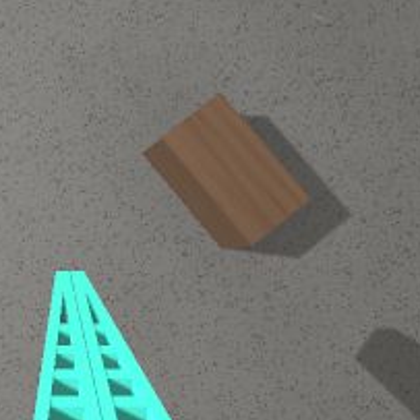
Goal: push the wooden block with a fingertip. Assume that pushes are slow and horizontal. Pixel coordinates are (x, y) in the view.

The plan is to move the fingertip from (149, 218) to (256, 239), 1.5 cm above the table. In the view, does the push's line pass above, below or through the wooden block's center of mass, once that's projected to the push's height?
Below it

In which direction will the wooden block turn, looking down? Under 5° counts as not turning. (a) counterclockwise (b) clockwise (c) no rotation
a
